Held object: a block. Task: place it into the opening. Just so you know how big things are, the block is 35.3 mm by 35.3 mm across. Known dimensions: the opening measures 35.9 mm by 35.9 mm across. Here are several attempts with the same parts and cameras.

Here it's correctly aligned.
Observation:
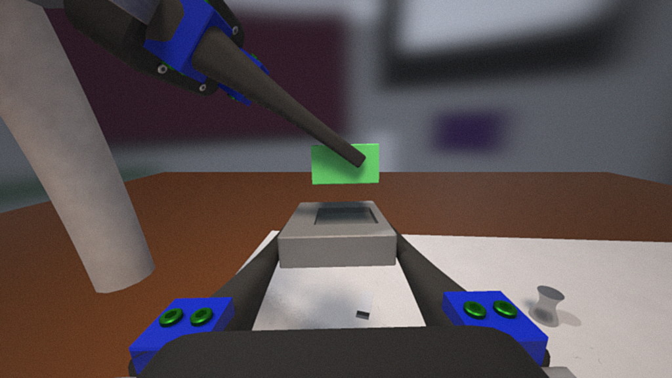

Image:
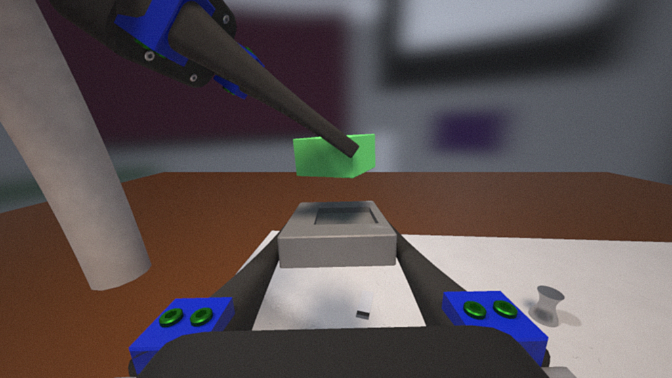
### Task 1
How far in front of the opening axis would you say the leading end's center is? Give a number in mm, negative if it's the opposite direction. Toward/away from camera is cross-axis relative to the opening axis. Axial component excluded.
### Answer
0
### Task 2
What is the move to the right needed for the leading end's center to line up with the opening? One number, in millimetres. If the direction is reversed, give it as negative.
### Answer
4
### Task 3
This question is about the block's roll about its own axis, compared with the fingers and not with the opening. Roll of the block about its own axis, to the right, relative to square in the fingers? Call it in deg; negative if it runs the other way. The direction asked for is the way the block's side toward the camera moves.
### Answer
-27.7
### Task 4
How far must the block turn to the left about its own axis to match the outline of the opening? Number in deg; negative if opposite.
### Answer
-27.6
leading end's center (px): [338, 171]
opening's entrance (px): [345, 214]
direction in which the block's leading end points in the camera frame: [0.06, 0.97, 0.25]
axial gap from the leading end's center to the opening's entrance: 27 mm

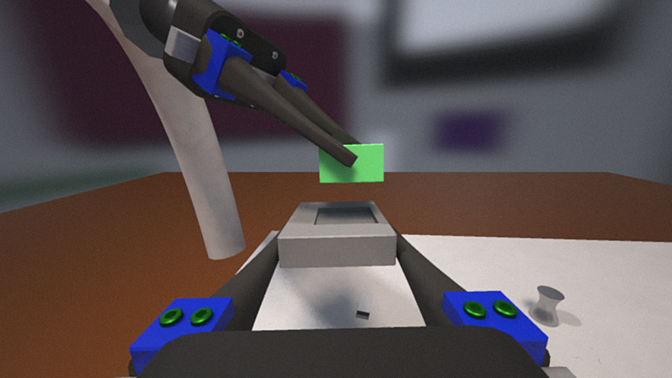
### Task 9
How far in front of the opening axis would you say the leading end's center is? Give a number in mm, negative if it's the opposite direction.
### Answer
-6
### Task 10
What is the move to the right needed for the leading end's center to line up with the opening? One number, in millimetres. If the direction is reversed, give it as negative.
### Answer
-4
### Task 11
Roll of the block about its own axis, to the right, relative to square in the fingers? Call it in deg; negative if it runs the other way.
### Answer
18.2
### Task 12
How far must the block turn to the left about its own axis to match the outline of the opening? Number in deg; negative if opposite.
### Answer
-4.0
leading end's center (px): [351, 179]
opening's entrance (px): [345, 214]
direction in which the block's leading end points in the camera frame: [0.03, 0.99, 0.15]
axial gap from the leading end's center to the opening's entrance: 21 mm

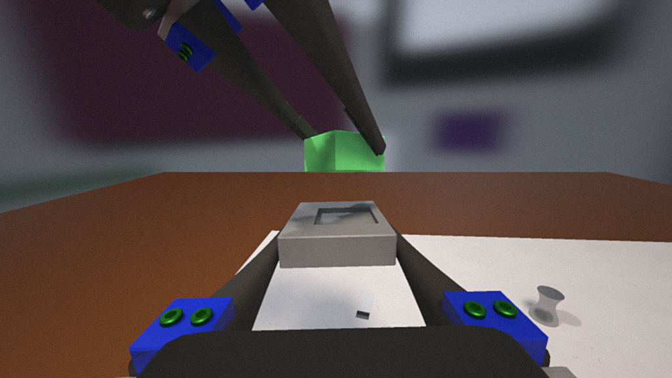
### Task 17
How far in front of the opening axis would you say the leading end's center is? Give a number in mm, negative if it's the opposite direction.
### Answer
-3
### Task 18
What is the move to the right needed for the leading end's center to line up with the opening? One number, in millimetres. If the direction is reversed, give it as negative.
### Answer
1
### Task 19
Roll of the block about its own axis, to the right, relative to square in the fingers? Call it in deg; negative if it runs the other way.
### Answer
-11.5
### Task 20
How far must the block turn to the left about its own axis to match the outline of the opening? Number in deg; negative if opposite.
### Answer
34.1
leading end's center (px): [343, 171]
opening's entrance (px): [345, 214]
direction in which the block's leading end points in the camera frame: [0.01, 1.00, 0.07]
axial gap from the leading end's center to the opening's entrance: 27 mm

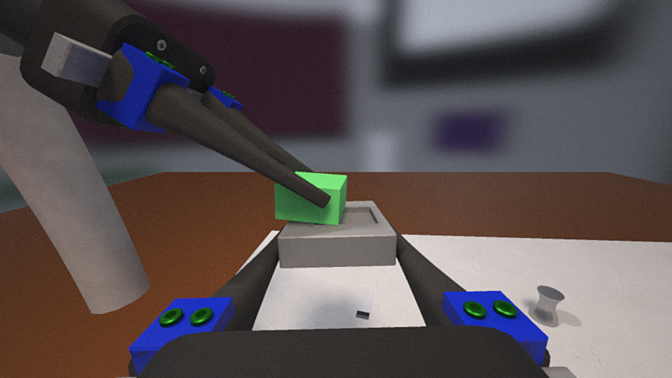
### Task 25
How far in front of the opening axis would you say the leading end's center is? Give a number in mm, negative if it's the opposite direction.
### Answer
0
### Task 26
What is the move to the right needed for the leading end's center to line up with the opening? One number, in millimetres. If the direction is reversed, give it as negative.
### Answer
19
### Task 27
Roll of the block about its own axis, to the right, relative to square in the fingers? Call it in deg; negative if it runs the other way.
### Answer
-8.5
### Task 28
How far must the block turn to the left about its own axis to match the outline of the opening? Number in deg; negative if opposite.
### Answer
-8.7
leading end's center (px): [314, 211]
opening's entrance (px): [345, 214]
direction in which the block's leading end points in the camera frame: [-0.05, 0.96, 0.27]
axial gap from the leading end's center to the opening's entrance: 3 mm

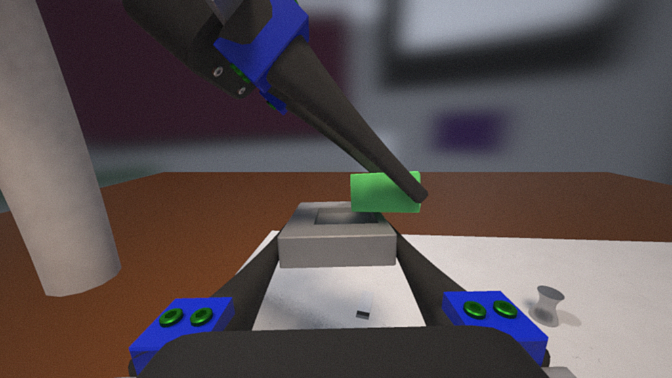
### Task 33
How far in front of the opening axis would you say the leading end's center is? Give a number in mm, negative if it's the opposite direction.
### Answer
3
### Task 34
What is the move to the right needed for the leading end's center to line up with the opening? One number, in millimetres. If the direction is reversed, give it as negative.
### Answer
-26
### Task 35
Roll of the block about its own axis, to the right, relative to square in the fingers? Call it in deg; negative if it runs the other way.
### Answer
-27.3
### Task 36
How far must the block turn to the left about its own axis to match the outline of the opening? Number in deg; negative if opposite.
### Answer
-21.1
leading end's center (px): [388, 208]
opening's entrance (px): [345, 214]
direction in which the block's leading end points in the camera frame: [0.03, 1.00, 0.04]
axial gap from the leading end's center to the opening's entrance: 5 mm

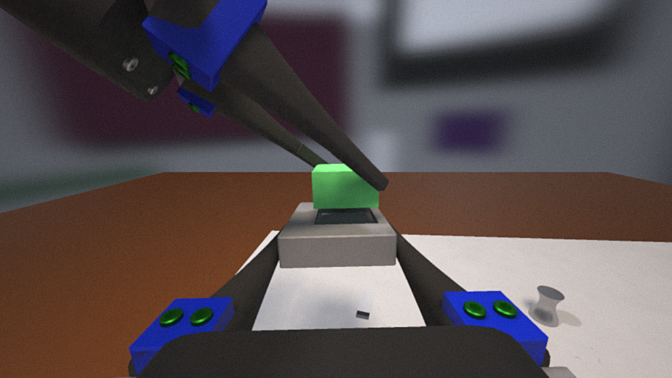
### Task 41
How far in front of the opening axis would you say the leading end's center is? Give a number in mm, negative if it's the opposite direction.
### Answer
0
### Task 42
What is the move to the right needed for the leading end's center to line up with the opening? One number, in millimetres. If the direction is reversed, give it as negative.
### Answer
0
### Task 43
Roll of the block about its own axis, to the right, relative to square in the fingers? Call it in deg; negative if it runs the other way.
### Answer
-29.1
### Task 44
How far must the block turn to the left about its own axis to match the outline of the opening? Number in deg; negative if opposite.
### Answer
-0.1
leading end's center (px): [344, 200]
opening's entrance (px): [345, 214]
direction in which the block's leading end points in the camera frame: [0.03, 0.98, 0.22]
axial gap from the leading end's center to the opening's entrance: 9 mm

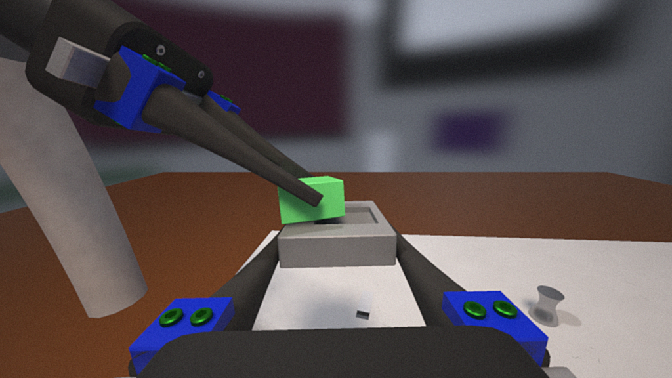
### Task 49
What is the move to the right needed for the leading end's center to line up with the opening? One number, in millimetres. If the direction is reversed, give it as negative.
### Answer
22
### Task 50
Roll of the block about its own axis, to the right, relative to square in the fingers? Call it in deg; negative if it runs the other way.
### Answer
15.5
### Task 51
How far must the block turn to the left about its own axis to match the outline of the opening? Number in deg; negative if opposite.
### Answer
15.5
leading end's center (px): [309, 213]
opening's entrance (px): [345, 214]
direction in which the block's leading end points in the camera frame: [0.06, 0.99, 0.16]
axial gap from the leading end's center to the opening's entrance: 2 mm
